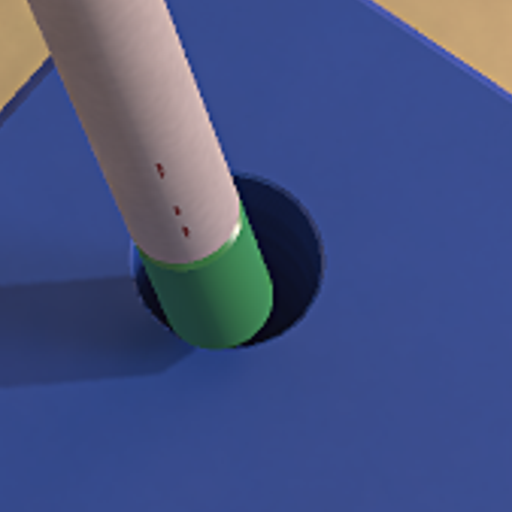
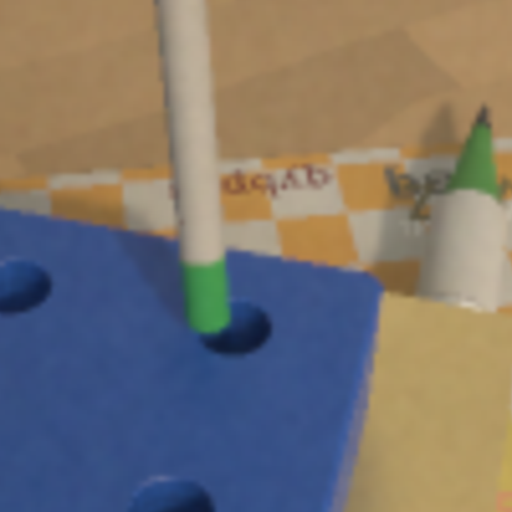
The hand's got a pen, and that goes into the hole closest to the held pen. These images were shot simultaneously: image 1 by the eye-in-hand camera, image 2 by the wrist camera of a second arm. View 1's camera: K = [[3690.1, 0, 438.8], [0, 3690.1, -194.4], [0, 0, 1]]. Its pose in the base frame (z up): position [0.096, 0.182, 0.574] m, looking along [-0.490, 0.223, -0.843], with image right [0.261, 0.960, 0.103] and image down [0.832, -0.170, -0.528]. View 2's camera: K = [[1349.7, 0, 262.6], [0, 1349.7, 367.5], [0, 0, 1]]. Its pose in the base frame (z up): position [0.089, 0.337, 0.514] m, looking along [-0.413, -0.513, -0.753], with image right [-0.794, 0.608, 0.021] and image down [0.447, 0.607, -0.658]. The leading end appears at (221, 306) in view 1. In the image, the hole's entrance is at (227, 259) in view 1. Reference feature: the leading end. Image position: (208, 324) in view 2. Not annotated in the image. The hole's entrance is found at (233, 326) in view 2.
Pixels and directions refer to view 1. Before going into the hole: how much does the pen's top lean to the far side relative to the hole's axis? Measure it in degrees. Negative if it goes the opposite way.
0
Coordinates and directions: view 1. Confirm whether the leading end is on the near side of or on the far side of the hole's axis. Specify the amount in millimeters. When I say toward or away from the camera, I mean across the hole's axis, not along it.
4.2 mm to the near side
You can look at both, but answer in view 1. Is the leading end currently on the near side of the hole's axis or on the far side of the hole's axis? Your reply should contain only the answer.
near side
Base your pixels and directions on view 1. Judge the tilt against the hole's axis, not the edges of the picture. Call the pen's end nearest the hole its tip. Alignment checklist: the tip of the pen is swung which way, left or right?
right
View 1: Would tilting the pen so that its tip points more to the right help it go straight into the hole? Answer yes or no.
no
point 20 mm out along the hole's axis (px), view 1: (245, 120)
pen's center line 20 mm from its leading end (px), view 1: (163, 162)
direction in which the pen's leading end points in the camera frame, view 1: [0.13, 0.54, 0.83]
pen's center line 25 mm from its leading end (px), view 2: (196, 186)
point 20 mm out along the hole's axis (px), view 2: (233, 236)
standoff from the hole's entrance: 1.8 mm
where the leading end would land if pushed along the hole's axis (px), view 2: (208, 331)
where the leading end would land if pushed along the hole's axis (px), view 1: (220, 317)
